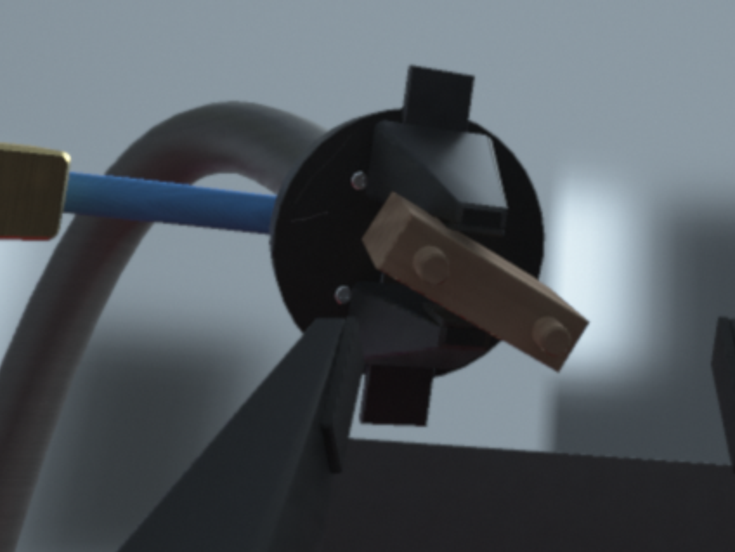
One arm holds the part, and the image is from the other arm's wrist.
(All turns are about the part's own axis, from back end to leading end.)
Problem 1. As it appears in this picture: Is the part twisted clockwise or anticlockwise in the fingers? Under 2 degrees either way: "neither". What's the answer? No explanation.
clockwise
